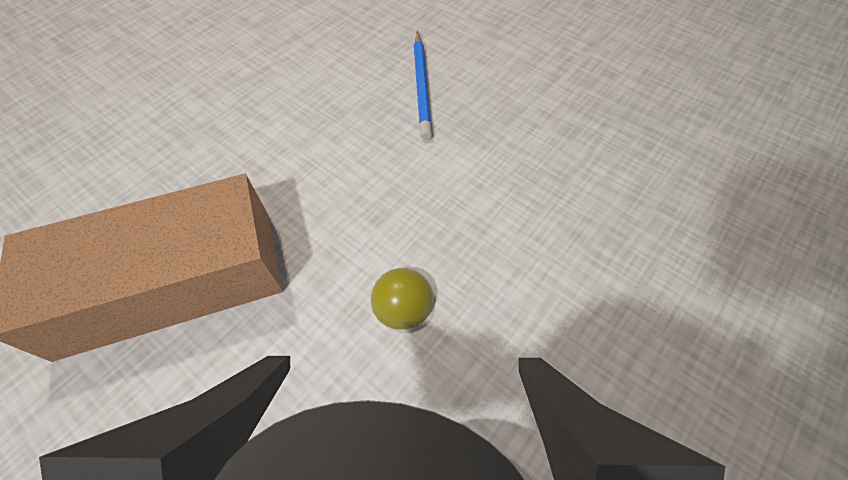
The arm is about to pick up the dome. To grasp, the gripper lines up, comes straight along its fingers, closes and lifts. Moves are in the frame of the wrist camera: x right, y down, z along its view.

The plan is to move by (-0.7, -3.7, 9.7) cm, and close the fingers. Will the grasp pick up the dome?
No.
